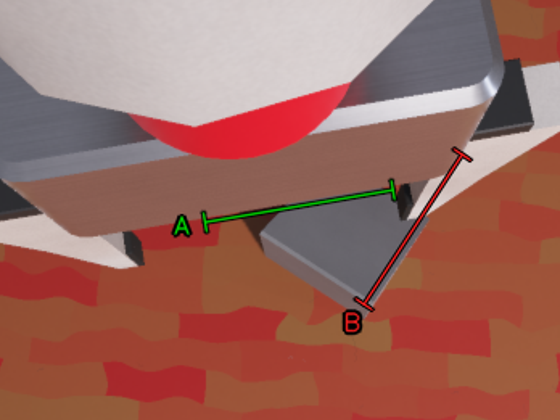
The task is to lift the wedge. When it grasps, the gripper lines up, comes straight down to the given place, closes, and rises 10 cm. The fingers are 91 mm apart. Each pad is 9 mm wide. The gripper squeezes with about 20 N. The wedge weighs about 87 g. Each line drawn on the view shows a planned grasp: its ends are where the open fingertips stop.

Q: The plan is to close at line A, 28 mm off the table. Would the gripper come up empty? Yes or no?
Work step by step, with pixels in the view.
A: Open fingertips: (205, 222) and (392, 190)
Way in: clear.
The fingers overlap it by 10 mm from their tips.
They meet a corner or a slope.
That's too steep for friction to hold.
Answer: Yes
